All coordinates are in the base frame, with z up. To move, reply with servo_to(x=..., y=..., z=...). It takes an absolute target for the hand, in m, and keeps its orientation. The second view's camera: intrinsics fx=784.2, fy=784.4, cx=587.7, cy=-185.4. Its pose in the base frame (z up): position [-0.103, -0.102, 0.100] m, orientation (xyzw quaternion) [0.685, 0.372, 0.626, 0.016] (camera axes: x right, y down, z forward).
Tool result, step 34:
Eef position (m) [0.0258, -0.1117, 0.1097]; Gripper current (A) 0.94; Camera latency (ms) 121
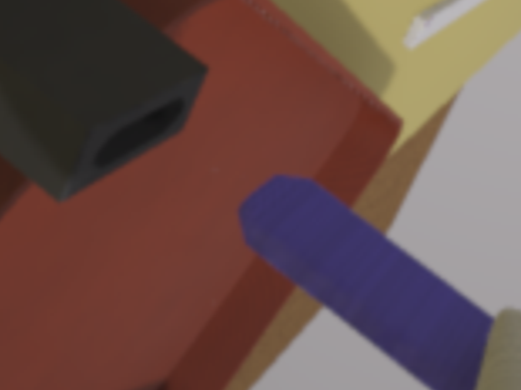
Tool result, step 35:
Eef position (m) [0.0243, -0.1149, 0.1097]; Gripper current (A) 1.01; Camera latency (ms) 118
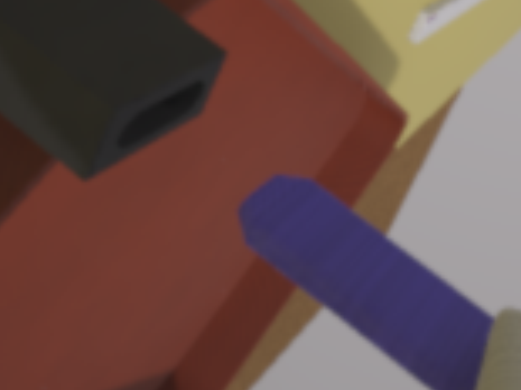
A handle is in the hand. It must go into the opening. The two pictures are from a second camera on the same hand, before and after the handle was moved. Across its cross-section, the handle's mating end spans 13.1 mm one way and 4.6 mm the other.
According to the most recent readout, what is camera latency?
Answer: 118 ms
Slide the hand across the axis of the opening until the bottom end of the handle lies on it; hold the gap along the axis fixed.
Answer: servo_to(x=0.0250, y=-0.1145, z=0.1097)
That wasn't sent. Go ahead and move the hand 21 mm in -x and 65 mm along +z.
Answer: servo_to(x=0.0033, y=-0.1149, z=0.1747)
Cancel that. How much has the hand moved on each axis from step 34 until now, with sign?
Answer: [-0.0015, -0.0032, 0.0000]
